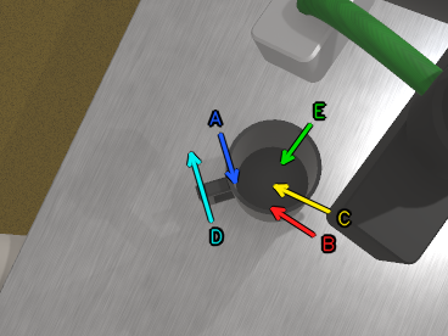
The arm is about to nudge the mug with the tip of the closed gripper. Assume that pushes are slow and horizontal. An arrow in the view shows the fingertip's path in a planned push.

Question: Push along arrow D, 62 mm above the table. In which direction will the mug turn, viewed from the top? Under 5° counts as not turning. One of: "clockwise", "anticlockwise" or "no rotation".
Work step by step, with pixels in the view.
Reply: The push goes from (211, 220) to (191, 154).
In the view, it goes mostly up.
The center of mass is at (266, 178).
The push's line passes left of the center of mass.
Pushing up, left of the center of mass, turns it clockwise.
Answer: clockwise
